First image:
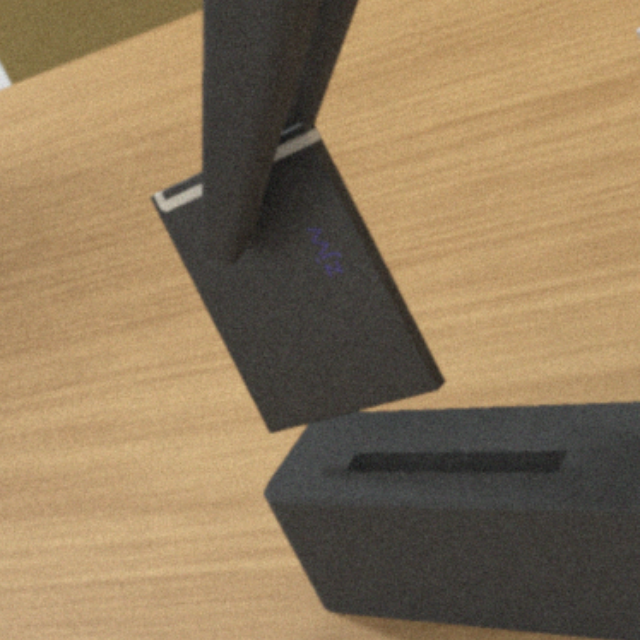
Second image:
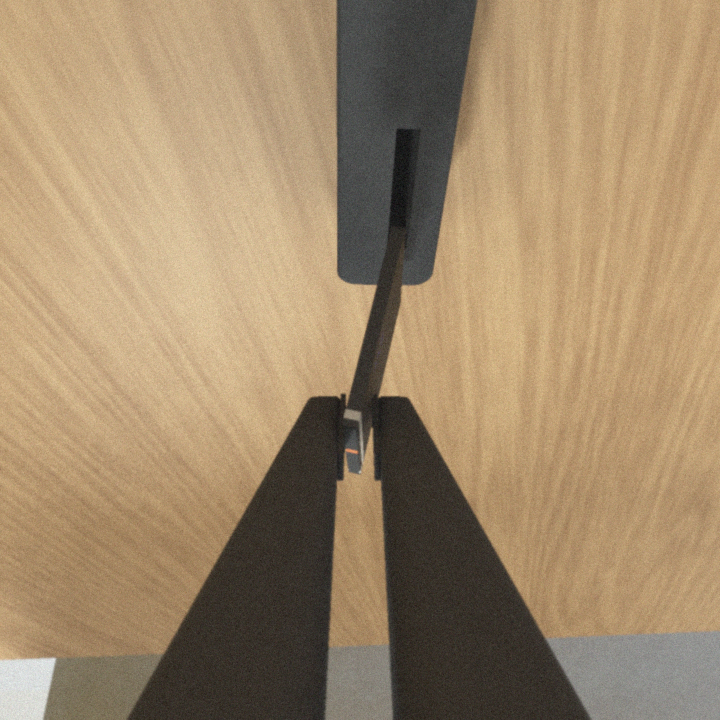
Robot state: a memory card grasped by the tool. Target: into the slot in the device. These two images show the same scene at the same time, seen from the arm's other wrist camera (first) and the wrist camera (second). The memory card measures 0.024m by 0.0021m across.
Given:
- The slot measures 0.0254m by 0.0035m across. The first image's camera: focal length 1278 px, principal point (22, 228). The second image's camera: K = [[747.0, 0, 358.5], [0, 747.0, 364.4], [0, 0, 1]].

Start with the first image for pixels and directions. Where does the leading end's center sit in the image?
(353, 410)
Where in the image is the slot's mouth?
(449, 461)
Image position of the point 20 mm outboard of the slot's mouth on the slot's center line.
(378, 312)
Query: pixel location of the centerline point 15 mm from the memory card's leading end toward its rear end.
(293, 292)
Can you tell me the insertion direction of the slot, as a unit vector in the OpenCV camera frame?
[0.47, 0.84, 0.28]
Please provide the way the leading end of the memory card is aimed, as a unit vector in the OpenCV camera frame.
[0.45, 0.89, -0.01]
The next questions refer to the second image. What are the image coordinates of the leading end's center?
(396, 267)
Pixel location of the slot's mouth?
(402, 194)
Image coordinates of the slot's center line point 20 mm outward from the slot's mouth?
(406, 293)
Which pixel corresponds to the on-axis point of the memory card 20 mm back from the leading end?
(369, 378)
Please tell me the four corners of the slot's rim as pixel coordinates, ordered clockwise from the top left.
(396, 128), (420, 129), (407, 249), (386, 248)
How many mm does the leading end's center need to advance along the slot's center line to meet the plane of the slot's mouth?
7 mm
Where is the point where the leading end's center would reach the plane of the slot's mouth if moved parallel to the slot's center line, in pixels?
(395, 234)
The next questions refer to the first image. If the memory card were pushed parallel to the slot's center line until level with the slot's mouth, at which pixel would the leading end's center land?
(378, 459)
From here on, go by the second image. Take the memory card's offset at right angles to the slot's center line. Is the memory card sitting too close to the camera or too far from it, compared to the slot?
Too far
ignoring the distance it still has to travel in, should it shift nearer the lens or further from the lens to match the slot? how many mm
nearer the lens, 9 mm
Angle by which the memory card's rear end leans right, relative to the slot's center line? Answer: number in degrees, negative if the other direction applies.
-14
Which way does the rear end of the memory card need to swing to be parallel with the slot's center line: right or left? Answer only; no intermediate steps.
right
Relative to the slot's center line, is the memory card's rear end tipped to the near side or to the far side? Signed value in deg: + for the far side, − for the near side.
+10
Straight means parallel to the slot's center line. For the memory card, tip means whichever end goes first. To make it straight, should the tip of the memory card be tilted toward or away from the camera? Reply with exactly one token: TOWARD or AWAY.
AWAY
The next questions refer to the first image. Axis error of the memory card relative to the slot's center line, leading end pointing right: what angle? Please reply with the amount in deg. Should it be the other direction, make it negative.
+1
